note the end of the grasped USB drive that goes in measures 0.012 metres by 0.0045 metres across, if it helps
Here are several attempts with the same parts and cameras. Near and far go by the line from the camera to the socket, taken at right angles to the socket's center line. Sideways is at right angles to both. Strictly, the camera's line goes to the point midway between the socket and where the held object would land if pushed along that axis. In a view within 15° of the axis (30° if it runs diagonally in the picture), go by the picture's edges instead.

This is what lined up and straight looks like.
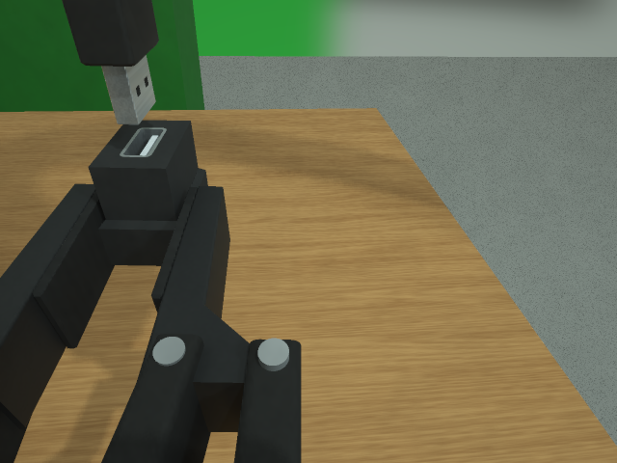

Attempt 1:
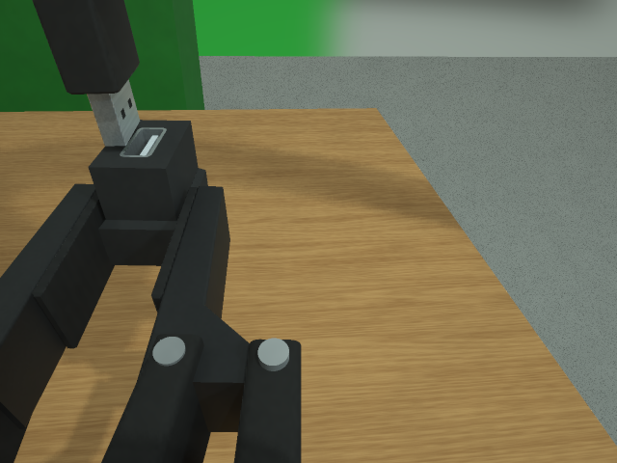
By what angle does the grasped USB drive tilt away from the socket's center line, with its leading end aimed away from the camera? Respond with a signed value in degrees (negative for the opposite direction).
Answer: 0.8
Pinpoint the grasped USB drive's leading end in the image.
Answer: (123, 133)

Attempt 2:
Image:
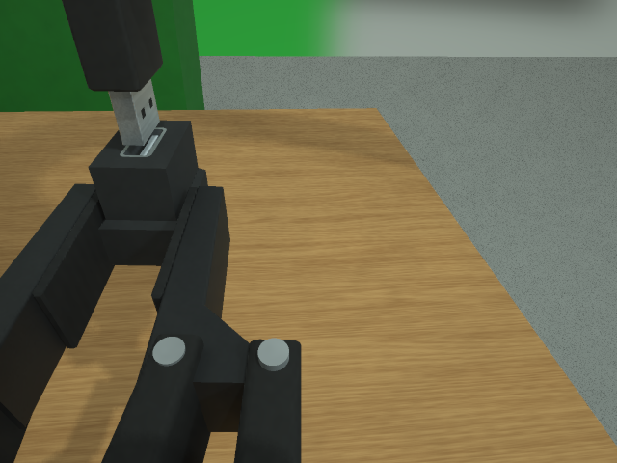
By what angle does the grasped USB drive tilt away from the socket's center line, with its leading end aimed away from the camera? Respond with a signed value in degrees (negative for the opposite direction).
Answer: -0.1
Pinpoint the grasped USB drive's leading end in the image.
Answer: (142, 133)

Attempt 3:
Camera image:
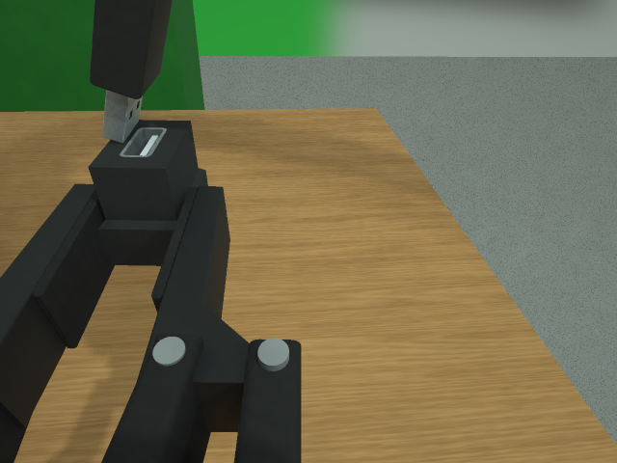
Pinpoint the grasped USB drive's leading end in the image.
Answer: (121, 128)
